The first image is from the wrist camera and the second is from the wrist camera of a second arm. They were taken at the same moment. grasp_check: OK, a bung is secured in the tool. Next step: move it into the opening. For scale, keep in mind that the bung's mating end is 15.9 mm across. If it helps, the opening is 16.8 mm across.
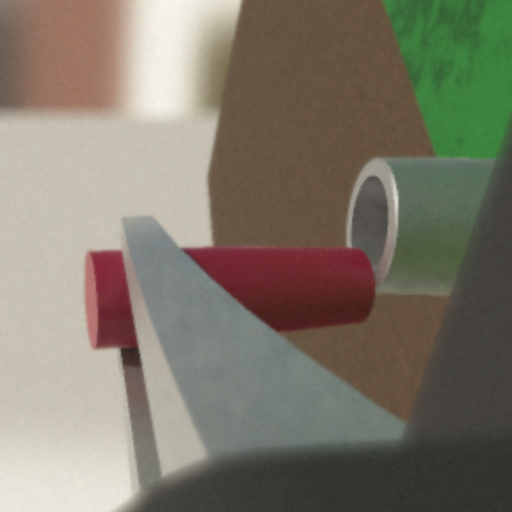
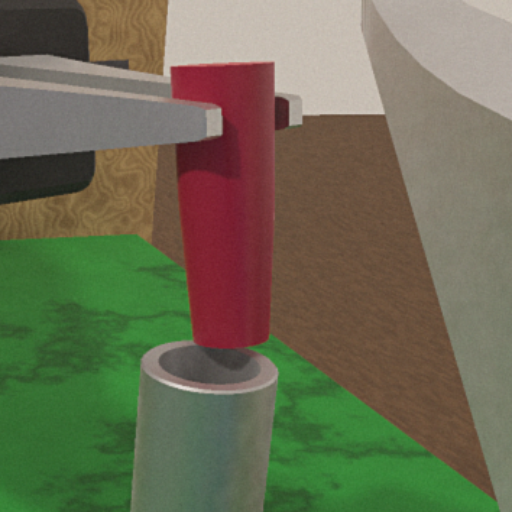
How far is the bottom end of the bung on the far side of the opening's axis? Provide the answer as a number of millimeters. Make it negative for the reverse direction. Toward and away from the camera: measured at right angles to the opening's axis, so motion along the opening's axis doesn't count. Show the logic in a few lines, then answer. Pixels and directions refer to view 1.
View 1: leading end at (355, 285), opening at (368, 226)
View 2: leading end at (231, 338), opening at (209, 364)
Let g be the gap along the axis, d the offset away from view 1's camera, and s the offset downward in view 1
s ≈ 10.1 mm
In view 1 it looks 1.4 mm out along the axis: 0.94 g + 0.33 d - 0.01 s = 1.4
In view 2 it looks 3.2 mm across the axis (right is positive): 0.98 d + 0.21 s = 3.2
Solving: g = 1.2 mm, d = 1.1 mm
=> 1.1
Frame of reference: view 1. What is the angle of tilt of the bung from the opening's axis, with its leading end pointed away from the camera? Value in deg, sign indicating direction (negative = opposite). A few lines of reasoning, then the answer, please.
If it were straight, the bung would be seen about 72° from end-on
It's seen about 64° from end-on
Its tail end leans 72 - 64 = 8° toward the camera, so its leading end points away from the camera
=> 8
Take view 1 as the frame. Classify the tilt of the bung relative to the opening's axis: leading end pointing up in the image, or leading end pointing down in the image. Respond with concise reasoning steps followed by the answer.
Leading end at (355, 285)
30 mm back along its center line: (180, 295)
If it were straight, that would be at (176, 280)
The difference has a component of 13.3 px down in the image
At about 5.79 px/mm, that's 13.3 / 5.79 = 2.3 mm
Its tail end leans asin(2.3 / 30) = 4° that way, so its leading end points up in the image
=> up
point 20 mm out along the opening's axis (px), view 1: (245, 224)
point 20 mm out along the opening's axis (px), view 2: (220, 246)
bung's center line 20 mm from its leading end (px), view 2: (227, 221)
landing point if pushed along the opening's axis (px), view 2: (230, 345)
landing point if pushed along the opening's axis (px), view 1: (362, 285)
